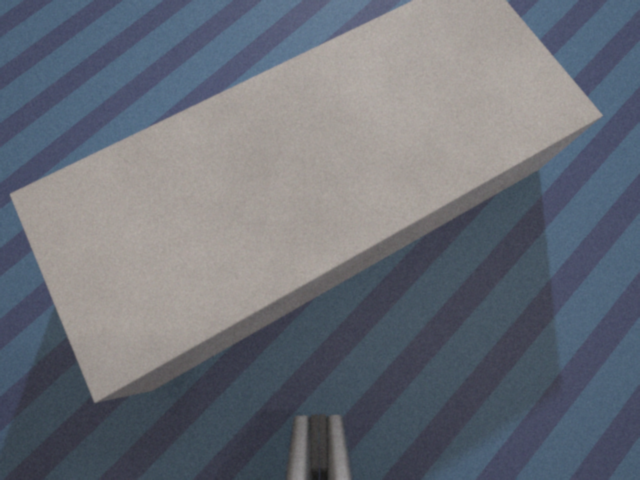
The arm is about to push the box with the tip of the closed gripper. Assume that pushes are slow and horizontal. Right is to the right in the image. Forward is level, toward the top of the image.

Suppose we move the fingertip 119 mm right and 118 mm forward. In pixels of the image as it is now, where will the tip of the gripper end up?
[638, 81]

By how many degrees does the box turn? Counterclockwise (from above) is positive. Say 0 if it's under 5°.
0
